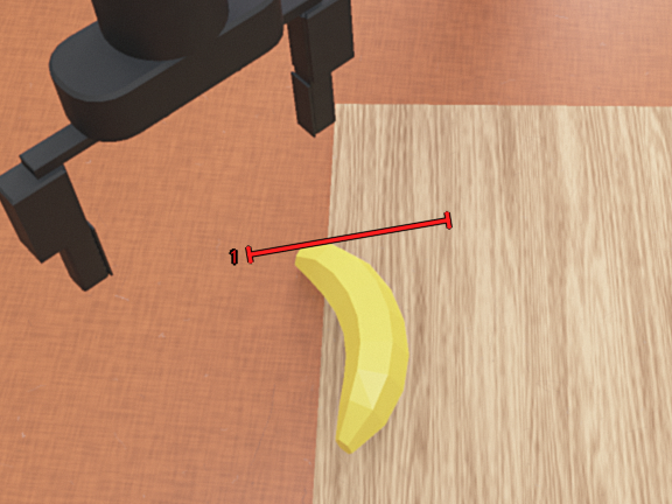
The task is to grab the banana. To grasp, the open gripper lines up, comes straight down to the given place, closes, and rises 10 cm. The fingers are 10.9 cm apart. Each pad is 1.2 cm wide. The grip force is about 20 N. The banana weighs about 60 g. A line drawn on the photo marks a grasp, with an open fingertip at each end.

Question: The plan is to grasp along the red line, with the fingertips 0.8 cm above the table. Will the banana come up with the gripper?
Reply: No.
